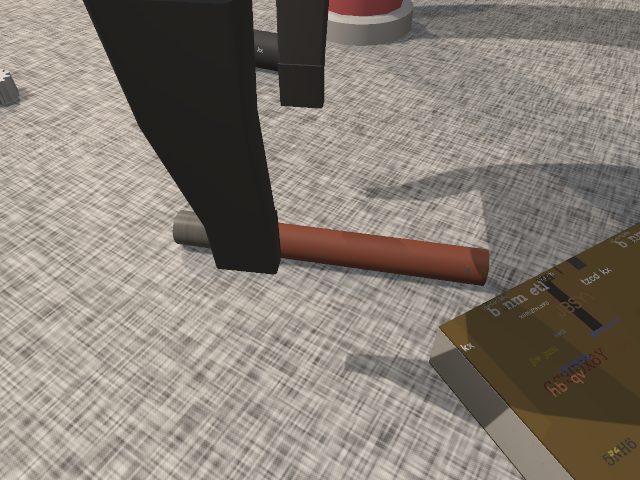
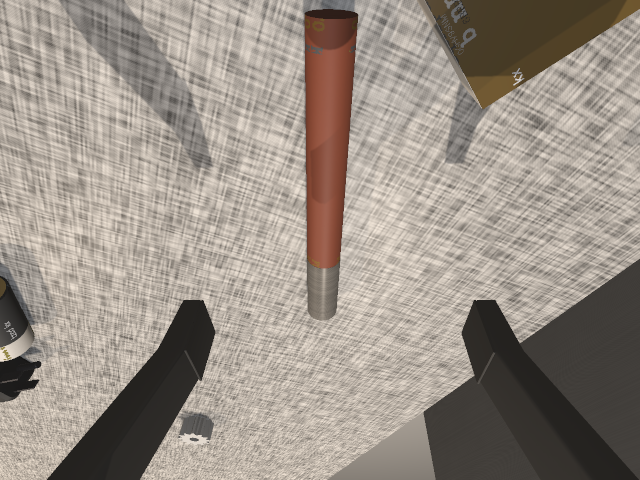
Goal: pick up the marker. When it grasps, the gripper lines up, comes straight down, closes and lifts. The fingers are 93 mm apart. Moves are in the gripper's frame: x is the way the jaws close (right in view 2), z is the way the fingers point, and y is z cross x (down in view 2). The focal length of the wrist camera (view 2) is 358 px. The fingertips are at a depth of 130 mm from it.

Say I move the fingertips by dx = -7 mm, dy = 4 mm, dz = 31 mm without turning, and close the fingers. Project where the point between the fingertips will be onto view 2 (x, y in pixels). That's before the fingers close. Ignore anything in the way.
(319, 264)

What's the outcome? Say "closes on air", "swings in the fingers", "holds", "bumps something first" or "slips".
closes on air

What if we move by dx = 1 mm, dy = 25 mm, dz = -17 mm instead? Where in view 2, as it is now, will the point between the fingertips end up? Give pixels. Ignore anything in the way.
(340, 395)

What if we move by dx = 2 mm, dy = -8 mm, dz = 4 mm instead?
(343, 293)

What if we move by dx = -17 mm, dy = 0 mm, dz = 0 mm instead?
(289, 316)

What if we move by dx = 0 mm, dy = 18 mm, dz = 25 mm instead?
(336, 295)

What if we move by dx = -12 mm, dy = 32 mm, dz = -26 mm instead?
(304, 428)

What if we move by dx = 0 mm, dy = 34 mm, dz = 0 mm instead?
(336, 365)

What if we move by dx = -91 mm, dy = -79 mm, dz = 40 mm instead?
(43, 55)
